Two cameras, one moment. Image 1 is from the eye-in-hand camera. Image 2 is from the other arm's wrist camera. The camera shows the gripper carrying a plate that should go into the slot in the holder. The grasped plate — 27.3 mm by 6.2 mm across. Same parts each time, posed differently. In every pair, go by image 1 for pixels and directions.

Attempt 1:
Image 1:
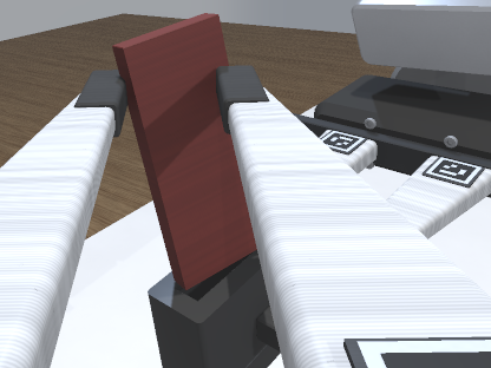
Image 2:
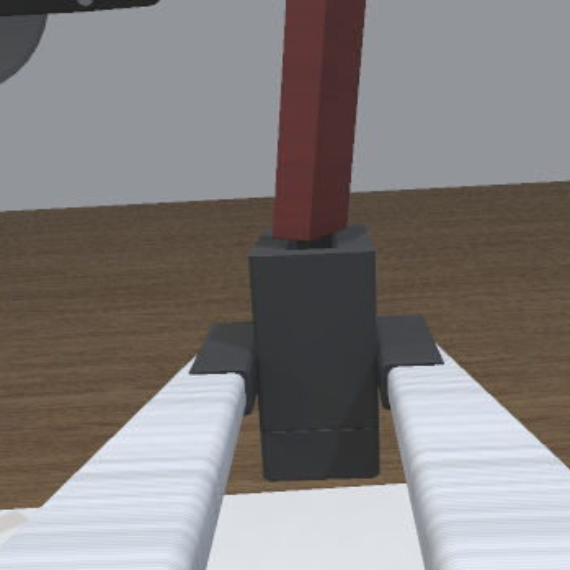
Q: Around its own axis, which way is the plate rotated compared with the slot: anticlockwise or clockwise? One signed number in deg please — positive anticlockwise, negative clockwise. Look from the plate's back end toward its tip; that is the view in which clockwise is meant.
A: -14

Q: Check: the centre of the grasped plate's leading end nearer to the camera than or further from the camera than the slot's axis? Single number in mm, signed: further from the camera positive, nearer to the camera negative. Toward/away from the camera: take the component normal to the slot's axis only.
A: -0.1

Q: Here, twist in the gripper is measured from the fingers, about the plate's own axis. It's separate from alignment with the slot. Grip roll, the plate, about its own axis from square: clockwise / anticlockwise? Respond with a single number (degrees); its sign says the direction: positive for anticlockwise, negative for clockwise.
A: +32
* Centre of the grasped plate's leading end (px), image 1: [220, 263]
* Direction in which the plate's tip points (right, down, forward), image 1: [0.23, 0.92, 0.33]

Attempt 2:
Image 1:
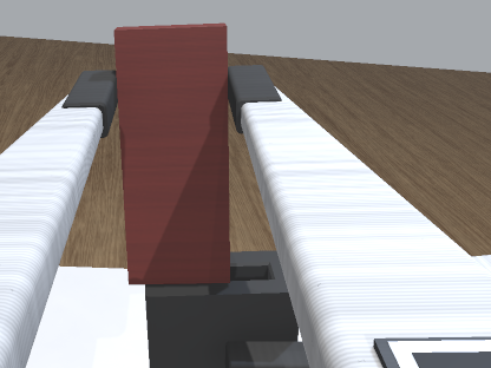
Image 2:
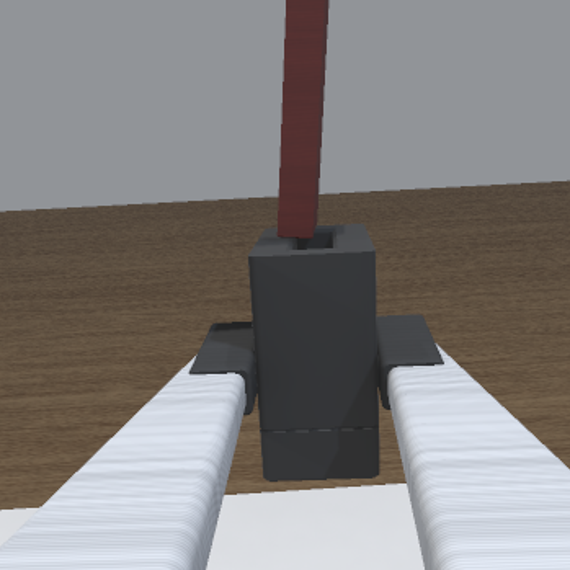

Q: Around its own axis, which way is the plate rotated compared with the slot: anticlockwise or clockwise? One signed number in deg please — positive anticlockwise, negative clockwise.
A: -1

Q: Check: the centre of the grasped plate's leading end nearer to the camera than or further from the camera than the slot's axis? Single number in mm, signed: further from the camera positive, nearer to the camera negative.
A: -3.3

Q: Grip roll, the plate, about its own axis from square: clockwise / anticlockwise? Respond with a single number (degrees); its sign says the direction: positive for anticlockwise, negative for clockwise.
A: 0
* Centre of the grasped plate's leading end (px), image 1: [179, 278]
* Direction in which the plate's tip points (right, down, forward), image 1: [0.04, 0.97, 0.23]

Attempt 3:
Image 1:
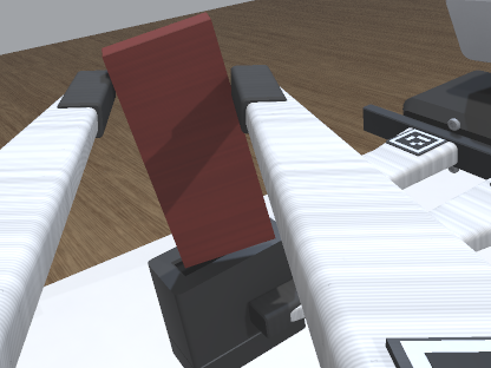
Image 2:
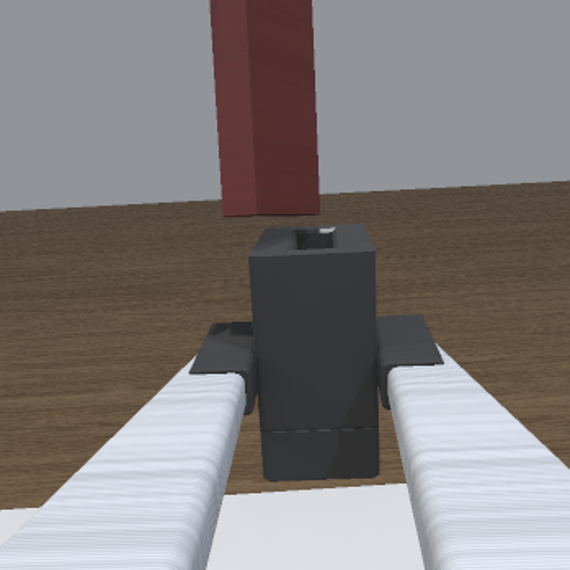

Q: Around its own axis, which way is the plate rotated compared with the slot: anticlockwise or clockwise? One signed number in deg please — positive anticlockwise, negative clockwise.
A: -21

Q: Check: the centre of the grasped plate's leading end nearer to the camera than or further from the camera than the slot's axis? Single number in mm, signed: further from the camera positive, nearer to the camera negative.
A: -5.9

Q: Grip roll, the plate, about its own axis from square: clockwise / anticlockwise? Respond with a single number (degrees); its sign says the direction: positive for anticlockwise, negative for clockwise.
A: +8
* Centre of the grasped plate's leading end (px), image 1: [228, 247]
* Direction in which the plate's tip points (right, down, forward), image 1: [0.31, 0.85, 0.43]
